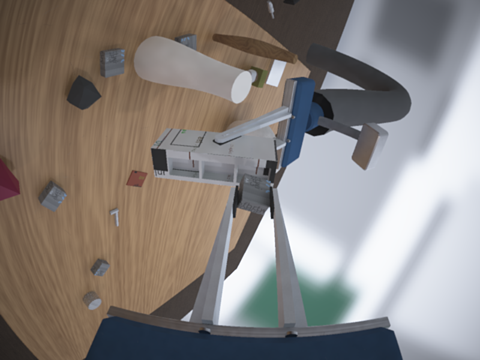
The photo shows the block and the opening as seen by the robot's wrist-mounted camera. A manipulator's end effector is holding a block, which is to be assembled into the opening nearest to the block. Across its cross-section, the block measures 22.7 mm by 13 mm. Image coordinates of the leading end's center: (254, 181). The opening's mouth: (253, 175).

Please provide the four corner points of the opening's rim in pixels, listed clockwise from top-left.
(237, 164), (271, 168), (267, 186), (236, 182)
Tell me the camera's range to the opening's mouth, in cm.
20.9 cm
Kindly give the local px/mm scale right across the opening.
1.1
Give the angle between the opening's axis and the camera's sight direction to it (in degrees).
35 degrees
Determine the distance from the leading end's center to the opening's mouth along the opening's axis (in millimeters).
11.7 mm
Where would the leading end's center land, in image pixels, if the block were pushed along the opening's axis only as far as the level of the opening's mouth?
(255, 173)
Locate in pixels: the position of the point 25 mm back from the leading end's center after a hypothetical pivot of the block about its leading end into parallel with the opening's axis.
(253, 201)
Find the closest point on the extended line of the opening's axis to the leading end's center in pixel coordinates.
(252, 183)
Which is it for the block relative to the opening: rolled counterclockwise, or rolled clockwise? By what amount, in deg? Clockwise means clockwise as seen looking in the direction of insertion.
clockwise, 16 degrees
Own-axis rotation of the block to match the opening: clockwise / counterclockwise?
counterclockwise
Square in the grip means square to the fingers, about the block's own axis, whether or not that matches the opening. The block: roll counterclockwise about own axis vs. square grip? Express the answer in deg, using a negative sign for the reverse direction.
-21
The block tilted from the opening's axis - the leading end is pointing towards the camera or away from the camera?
towards
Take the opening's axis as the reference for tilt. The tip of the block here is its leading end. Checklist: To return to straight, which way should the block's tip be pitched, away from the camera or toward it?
The tip should be pitched 11° away from the camera.
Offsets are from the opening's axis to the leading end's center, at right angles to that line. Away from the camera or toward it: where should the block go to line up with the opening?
Away from it
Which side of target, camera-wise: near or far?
Near.
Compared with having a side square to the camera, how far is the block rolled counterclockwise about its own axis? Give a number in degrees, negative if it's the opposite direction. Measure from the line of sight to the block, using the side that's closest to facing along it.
-19
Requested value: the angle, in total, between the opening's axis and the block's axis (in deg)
11 degrees
